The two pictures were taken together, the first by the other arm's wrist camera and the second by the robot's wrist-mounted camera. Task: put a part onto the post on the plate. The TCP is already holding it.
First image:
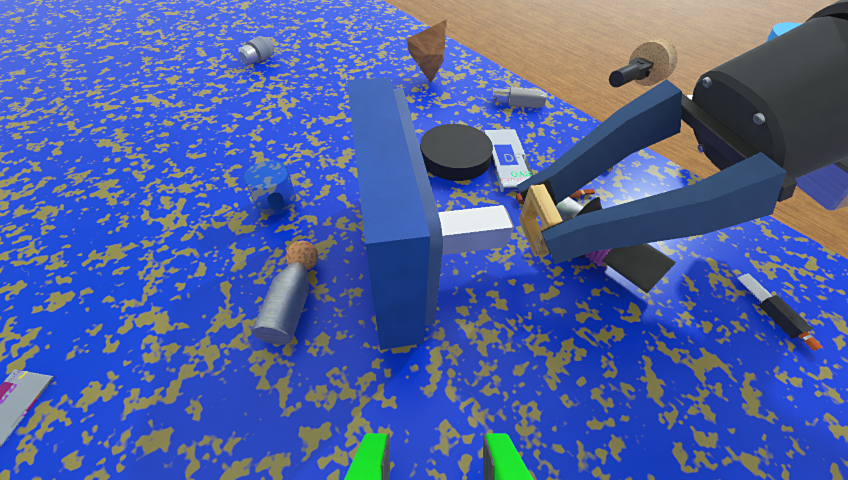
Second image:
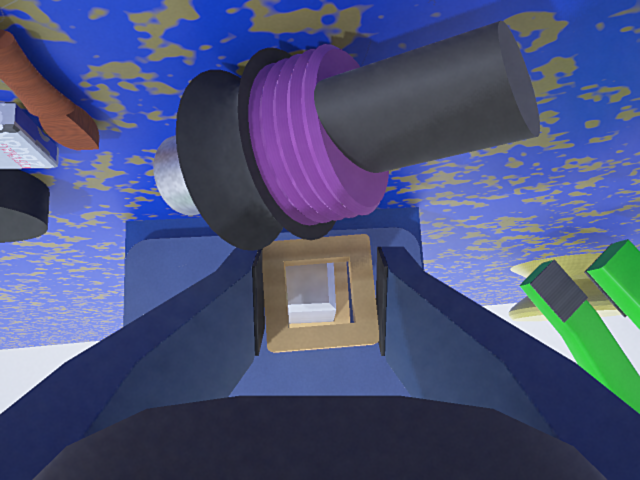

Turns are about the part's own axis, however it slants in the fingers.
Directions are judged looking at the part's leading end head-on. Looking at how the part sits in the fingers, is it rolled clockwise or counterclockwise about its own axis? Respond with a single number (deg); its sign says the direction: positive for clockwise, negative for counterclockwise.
+4.6

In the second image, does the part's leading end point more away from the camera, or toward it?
Away

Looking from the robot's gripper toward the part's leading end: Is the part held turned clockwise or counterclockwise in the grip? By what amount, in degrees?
Counterclockwise, 4.6°

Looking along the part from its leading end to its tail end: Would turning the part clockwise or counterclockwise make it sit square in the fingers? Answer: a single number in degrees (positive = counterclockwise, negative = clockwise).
+4.6

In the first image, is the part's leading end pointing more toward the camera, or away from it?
Toward
